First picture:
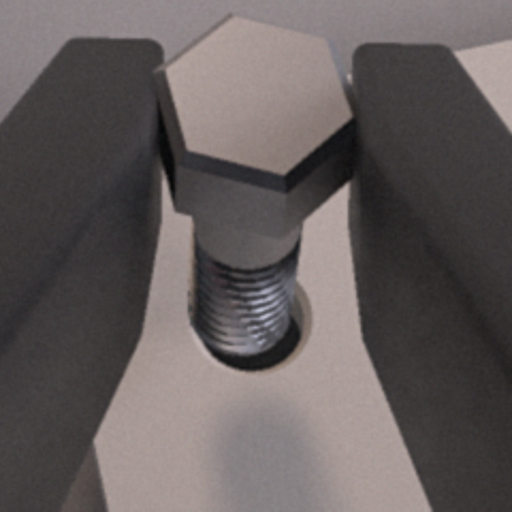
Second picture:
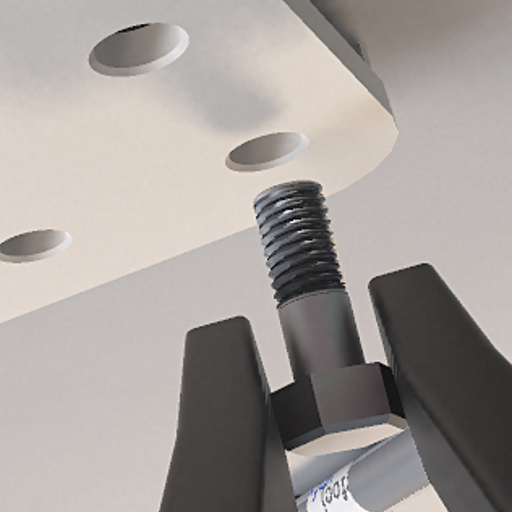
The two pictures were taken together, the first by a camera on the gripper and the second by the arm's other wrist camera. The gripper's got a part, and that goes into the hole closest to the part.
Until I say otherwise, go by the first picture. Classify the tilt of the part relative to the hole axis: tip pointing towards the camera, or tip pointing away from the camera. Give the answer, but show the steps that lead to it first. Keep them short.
If it were straight, the part would be seen about 27° from end-on
It's seen about 29° from end-on
Its back end leans 29 - 27 = 2° away from the camera, so its tip points towards the camera
Answer: towards

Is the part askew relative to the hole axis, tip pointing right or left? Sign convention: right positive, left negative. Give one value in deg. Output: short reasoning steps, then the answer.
Tip at (239, 309)
20 mm back along its center line: (252, 162)
If it were straight, that would be at (246, 170)
The difference has a component of 5.6 px right
At about 14.84 px/mm, that's 5.6 / 14.84 = 0.4 mm
Its back end leans asin(0.4 / 20) = 1° that way, so its tip points left
Answer: -1

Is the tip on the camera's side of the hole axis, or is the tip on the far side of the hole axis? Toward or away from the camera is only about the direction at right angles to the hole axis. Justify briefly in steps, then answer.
The first picture: tip at (239, 309), hole at (251, 317)
The second picture: tip at (286, 193), hole at (266, 152)
Let g be the gap along the axis, d the offset away from the first picture's camera, and s the offset to the right in the first picture
s ≈ -0.9 mm
In the first picture it looks 0.6 mm out along the axis: 0.45 g + 0.89 d + 0.01 s = 0.6
In the second picture it looks 4.9 mm out along the axis: 0.92 g + 0.39 d - 0.01 s = 4.9
Solving: g = 6.4 mm, d = -2.6 mm
Answer: camera's side
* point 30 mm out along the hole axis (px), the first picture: (262, 108)
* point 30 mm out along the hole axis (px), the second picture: (332, 404)
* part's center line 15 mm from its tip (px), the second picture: (317, 322)
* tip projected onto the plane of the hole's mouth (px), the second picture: (272, 141)
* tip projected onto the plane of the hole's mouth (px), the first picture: (237, 348)
